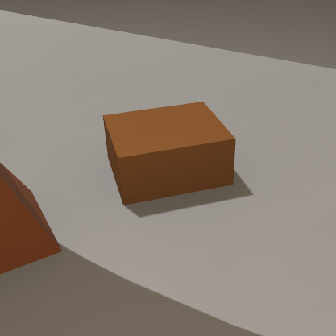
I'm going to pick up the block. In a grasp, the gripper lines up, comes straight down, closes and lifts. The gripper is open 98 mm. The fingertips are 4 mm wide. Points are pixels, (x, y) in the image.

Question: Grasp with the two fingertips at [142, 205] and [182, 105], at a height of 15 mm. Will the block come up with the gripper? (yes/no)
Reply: yes
